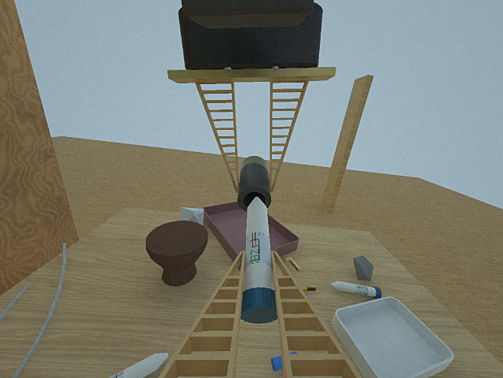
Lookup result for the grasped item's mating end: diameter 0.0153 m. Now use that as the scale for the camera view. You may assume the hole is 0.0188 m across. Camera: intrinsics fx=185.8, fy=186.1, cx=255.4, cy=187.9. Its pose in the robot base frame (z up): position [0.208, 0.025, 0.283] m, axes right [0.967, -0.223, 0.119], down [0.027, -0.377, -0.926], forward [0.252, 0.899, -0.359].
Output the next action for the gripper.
Move the grasped item 2.1 mm left and 2.6 mm farther from the camera. Then push it straight in.

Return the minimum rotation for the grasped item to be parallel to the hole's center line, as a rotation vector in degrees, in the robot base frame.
[0, 0, 0]

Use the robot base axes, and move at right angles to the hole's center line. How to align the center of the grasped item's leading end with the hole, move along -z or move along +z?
-z

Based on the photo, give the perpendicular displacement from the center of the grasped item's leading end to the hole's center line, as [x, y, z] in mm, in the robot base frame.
[-1.5, 1.0, -2.7]

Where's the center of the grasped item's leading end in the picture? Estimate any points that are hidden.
(256, 198)

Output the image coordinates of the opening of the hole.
(254, 200)

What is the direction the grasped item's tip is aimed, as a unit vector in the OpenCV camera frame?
[-0.01, -0.59, 0.81]

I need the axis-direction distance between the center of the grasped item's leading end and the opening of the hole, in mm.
0.2

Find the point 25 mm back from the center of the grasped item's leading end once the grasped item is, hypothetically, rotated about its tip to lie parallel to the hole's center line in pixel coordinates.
(257, 220)

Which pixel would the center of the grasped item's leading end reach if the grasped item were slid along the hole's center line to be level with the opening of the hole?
(256, 198)
